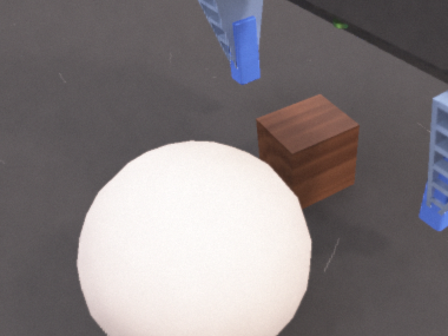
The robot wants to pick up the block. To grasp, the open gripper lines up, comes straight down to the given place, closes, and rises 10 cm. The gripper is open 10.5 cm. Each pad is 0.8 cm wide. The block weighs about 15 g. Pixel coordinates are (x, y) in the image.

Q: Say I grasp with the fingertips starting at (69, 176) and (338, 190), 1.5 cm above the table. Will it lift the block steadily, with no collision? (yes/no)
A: no
